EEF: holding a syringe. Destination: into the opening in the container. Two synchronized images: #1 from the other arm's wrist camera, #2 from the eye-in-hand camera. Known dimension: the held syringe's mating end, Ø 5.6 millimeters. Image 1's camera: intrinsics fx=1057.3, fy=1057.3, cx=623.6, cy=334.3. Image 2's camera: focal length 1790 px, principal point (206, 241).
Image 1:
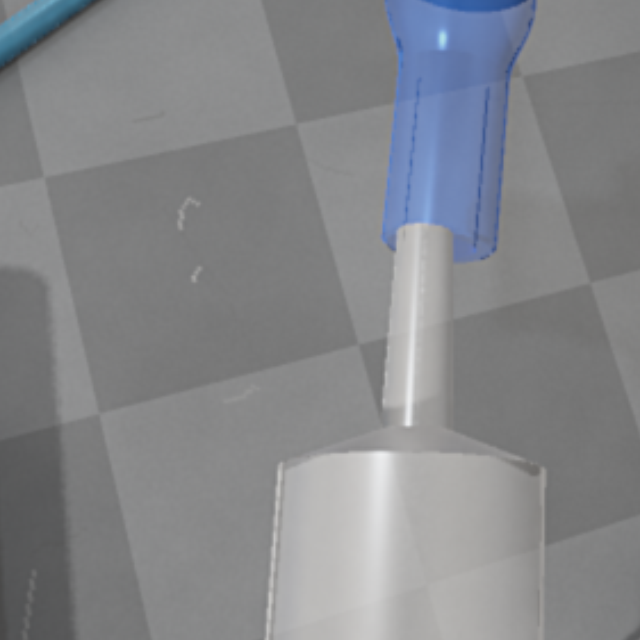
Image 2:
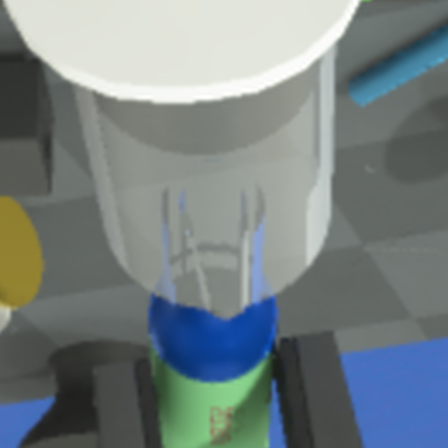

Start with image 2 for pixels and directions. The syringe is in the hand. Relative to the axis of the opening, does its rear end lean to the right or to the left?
left

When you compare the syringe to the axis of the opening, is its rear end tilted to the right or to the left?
left

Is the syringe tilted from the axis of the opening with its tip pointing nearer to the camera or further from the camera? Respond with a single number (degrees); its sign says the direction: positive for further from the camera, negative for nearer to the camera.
2

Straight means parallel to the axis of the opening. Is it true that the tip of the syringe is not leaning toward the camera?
Yes

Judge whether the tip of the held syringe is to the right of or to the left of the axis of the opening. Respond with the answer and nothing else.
right

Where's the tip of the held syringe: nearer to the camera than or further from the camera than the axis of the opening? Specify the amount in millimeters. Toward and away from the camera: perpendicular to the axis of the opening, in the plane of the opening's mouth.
12.1 mm nearer

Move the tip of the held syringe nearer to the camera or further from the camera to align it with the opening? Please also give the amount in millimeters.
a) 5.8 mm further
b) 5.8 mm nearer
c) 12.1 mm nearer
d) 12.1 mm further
d
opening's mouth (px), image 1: (439, 247)
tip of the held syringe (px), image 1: (425, 232)
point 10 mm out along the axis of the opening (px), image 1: (430, 351)
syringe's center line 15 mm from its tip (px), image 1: (417, 413)
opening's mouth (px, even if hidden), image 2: (213, 203)
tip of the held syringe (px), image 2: (225, 297)
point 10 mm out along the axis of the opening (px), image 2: (213, 152)
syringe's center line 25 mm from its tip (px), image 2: (213, 175)
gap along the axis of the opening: 2.6 mm
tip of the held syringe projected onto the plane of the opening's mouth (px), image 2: (224, 309)
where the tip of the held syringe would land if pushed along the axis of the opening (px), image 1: (428, 202)
